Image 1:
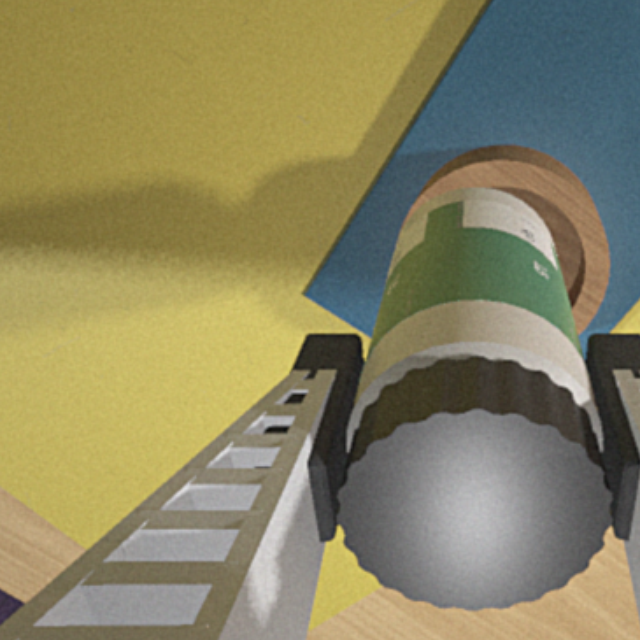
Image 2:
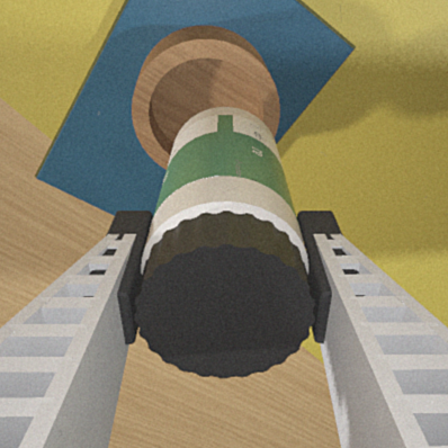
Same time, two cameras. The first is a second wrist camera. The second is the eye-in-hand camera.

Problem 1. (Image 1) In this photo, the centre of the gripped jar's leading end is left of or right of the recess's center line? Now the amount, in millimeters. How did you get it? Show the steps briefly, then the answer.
Leading end at [475, 263], recess at [501, 269]
Gap along the axis ≈ 17.8 mm
Pushed straight in, it lands at [479, 240]
Its miss has a component of 25.9 px left
Scale that way ≈ 3.82 px/mm
Offset = 25.9 / 3.82 = 6.8 mm
Answer: Left, 6.8 mm
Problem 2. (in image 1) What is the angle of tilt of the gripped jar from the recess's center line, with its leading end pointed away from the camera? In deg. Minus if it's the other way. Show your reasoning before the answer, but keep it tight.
Leading end at [475, 263]
50 mm back along its center line: [475, 381]
If it were straight, that would be at [456, 361]
The difference has a component of 18.8 px farther from the camera
At about 5.17 px/mm, that's 18.8 / 5.17 = 3.6 mm
Its rear end leans asin(3.6 / 50) = 4° that way, so its leading end points closer to the camera
Answer: -4
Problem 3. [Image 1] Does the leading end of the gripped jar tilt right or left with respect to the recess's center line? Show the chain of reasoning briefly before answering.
Leading end at [475, 263]
50 mm back along its center line: [475, 381]
If it were straight, that would be at [456, 361]
The difference has a component of 20.5 px right
At about 5.89 px/mm, that's 20.5 / 5.89 = 3.5 mm
Its rear end leans asin(3.5 / 50) = 4° that way, so its leading end points left
Answer: Left
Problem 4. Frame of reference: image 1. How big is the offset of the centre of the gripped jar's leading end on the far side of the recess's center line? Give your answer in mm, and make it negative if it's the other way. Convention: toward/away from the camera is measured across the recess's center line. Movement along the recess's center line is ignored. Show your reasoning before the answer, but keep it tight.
Image 1: leading end at [475, 263], recess at [501, 269]
Image 2: leading end at [225, 156], recess at [206, 117]
Let g be the gap along the axis, d the offset away from image 1's camera, and s the offset to the right in image 1
s ≈ -6.8 mm
In image 1 it looks -1.2 mm out along the axis: 0.34 g + 0.94 d + 0.05 s = -1.2
In image 2 it looks 14.3 mm out along the axis: 0.38 g - 0.92 d - 0.14 s = 14.3
Solving: g = 17.5 mm, d = -7.3 mm
Answer: -7.3
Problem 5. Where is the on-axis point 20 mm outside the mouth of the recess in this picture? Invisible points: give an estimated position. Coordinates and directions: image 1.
[499, 298]
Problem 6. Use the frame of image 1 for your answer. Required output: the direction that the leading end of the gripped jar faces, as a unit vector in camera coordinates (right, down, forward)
[-0.02, -0.52, 0.86]
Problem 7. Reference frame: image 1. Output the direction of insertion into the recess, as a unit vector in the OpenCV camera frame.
[0.04, -0.45, 0.89]
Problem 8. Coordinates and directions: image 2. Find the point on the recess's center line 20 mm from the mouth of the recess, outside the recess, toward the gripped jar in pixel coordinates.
[208, 139]
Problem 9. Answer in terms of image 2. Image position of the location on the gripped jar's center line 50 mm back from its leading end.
[225, 230]
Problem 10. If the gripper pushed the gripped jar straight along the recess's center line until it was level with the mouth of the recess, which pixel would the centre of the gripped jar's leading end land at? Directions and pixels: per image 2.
[222, 136]
